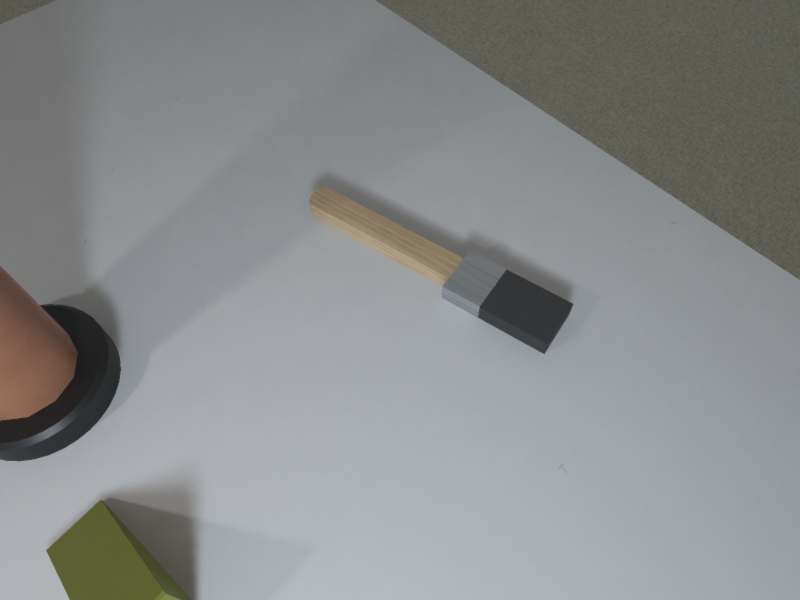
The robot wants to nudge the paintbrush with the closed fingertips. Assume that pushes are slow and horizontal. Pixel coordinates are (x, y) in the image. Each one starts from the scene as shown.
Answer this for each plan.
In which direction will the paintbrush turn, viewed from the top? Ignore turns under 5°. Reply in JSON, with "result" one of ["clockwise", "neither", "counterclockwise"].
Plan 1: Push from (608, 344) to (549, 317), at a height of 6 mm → {"result": "neither"}
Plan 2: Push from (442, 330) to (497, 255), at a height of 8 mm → {"result": "counterclockwise"}
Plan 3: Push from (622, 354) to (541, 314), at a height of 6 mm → {"result": "neither"}
